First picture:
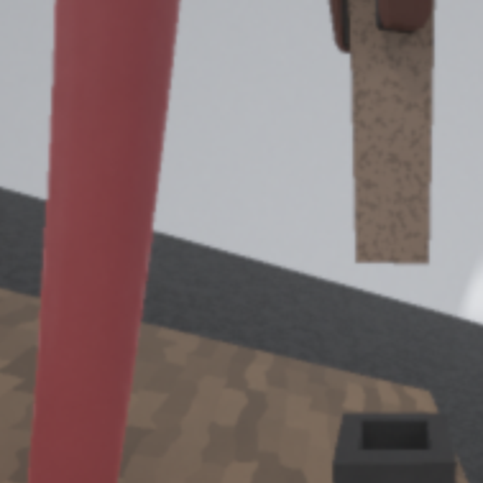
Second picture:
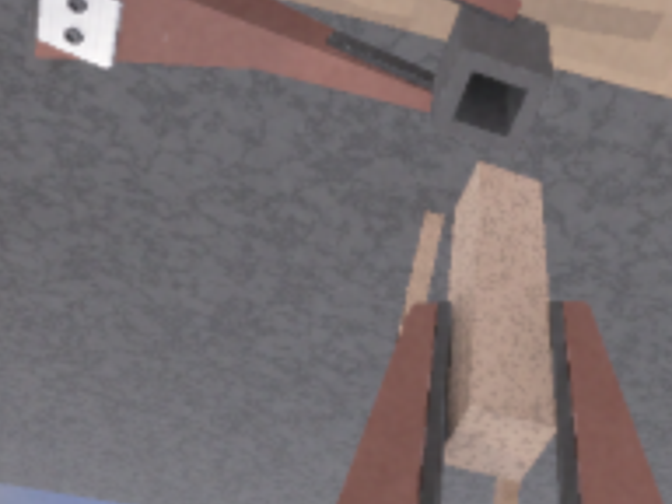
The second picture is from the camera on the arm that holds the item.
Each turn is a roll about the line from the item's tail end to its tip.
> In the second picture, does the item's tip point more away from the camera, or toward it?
Away
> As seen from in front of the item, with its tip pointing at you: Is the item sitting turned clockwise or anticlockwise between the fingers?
Anticlockwise
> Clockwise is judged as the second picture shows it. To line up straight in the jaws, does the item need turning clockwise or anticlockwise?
Anticlockwise
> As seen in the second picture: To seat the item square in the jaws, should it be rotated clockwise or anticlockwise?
Anticlockwise
